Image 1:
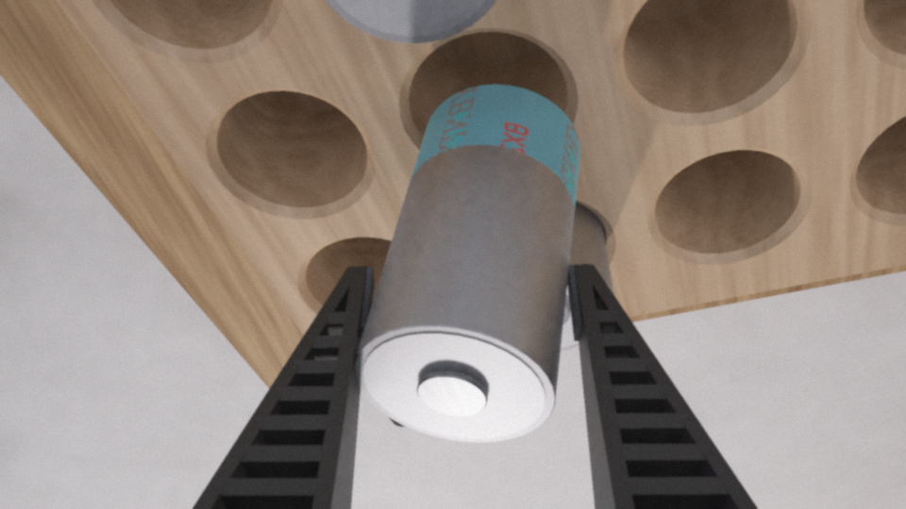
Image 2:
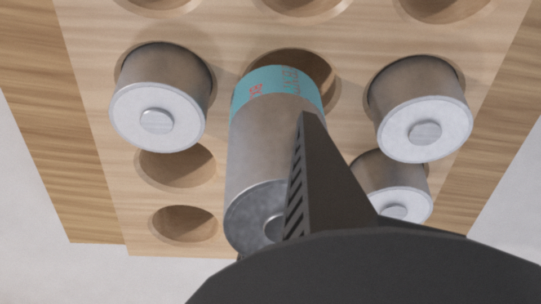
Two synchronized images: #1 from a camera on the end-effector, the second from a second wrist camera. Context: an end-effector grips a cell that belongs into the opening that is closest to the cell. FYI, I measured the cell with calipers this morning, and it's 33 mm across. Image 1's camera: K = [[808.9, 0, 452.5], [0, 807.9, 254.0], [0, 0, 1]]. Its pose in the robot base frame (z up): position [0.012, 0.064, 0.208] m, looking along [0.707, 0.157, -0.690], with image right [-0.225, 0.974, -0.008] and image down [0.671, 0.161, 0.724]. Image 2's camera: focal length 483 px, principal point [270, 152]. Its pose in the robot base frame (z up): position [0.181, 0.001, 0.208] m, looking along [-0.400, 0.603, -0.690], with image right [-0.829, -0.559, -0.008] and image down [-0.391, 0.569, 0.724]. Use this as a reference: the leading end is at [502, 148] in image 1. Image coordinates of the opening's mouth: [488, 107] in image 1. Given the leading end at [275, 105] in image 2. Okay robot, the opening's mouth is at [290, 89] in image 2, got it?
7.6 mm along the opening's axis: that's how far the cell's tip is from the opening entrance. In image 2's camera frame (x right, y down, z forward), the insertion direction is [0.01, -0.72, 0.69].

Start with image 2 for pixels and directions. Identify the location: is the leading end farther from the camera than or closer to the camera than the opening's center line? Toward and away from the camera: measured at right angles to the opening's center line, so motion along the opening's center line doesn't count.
farther

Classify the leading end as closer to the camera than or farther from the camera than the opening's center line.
farther

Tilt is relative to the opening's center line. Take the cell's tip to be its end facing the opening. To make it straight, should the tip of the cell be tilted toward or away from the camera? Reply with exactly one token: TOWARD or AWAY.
TOWARD

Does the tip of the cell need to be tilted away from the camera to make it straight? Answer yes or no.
no

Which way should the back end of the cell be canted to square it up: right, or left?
It should be canted left.

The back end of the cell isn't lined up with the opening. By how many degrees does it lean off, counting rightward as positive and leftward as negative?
+3°
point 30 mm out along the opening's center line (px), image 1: [491, 203]
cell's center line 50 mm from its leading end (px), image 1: [463, 336]
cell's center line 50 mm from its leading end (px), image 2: [282, 198]
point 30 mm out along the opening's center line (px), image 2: [292, 147]
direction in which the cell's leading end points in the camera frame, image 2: [-0.03, -0.61, 0.80]
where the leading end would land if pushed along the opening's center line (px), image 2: [275, 91]
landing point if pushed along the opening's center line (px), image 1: [500, 126]
